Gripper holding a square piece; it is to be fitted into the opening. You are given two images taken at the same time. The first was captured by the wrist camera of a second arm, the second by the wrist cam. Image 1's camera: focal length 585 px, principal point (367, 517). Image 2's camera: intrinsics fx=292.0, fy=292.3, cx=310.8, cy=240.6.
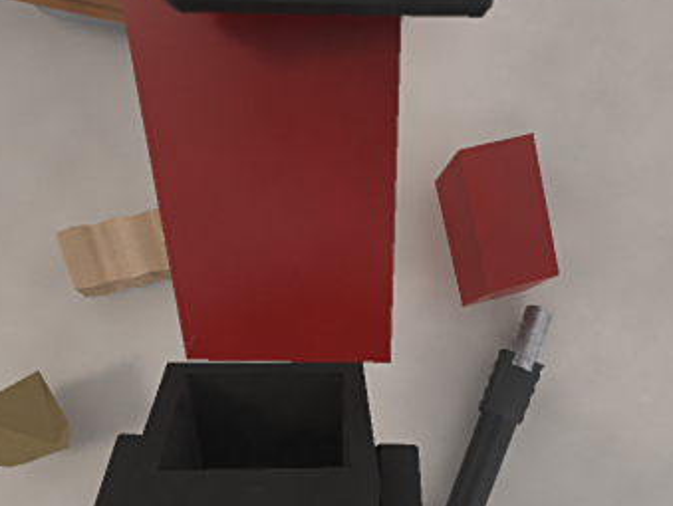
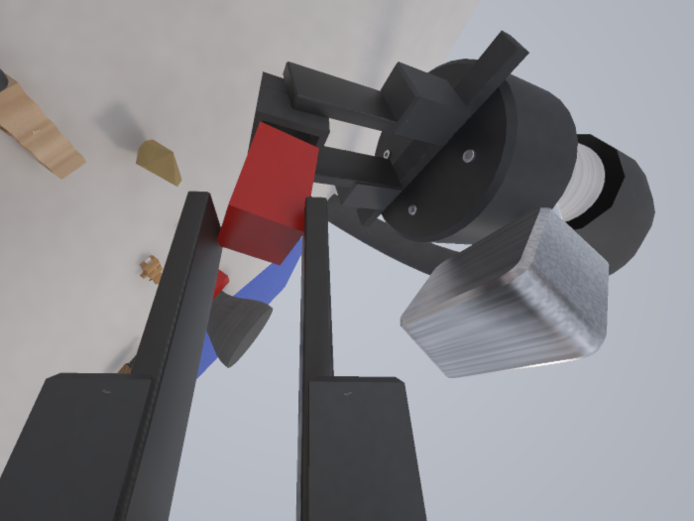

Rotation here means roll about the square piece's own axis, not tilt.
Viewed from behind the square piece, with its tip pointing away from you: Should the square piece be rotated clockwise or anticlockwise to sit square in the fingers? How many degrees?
Anticlockwise, 20°

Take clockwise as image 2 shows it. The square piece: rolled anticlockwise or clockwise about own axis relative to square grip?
Clockwise

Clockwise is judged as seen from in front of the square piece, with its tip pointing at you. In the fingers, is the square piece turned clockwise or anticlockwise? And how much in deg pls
Anticlockwise, 20°

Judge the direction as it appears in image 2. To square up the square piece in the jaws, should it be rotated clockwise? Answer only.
No
